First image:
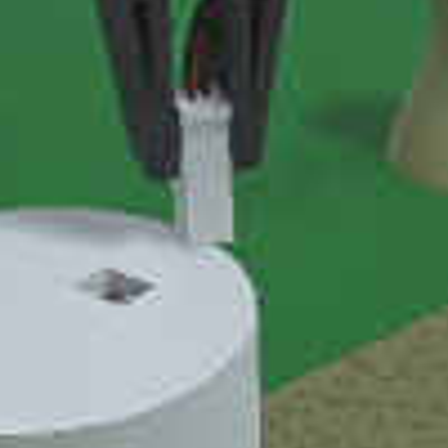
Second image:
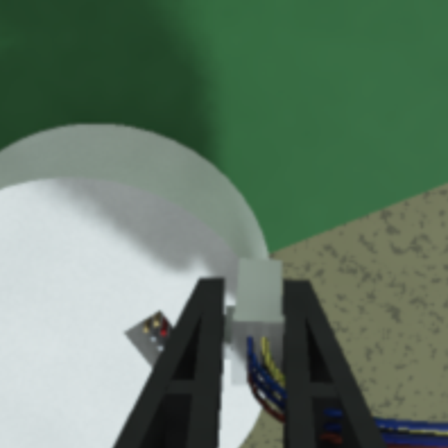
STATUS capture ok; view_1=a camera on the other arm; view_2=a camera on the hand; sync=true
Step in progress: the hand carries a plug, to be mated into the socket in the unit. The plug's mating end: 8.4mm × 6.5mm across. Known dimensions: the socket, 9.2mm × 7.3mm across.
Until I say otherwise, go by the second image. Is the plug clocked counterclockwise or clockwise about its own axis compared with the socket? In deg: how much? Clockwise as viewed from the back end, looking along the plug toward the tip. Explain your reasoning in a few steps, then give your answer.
Across its tip, its midline runs from (238, 282) to (280, 283)
Matched to the socket, that would run from (242, 293) to (276, 272)
So it's rolled about 36° clockwise
=> Clockwise, 36°
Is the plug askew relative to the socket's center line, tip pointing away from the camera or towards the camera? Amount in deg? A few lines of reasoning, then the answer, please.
If it were straight, the plug would be seen about 28° from end-on
It's seen about 27° from end-on
Its back end leans 28 - 27 = 1° towards the camera, so its tip points away from the camera
=> Away, 1°
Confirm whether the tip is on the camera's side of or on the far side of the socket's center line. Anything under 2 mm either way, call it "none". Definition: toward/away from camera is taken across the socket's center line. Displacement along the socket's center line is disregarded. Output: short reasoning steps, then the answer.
The second image: tip at (259, 283), socket at (158, 342)
The first image: tip at (204, 233), socket at (113, 286)
Let g be the gap along the axis, d the offset away from the second image's camera, and s the offset to the right in the second image
s ≈ 14.9 mm
In the second image it looks -11.3 mm out along the axis: 0.53 g + 0.85 d - 0.07 s = -11.3
In the first image it looks 6.8 mm out along the axis: 0.88 g - 0.47 d + 0.05 s = 6.8
Solving: g = 0.3 mm, d = -12.3 mm
=> Camera's side
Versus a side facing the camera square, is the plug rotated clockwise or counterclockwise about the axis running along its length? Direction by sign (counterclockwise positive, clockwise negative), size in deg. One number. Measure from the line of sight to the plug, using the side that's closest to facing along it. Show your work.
Across its tip, its midline runs from (238, 282) to (280, 283)
Square to the camera, that would run from (238, 282) to (280, 283)
So it's rolled about 0°
=> 0
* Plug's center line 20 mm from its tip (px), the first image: (196, 102)
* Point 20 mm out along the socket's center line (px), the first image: (106, 151)
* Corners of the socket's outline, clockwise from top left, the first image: (70, 286), (106, 266), (156, 286), (121, 307)
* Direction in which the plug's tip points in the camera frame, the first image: [0.07, 0.96, 0.26]
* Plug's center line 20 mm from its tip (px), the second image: (257, 350)
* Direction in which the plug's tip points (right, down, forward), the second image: [0.03, -0.27, 0.96]
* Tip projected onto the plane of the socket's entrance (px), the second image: (259, 282)
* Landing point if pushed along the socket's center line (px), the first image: (204, 235)
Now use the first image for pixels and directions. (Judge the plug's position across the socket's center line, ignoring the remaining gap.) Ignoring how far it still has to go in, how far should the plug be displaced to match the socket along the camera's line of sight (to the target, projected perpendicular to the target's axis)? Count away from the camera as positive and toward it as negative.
-14.3 mm
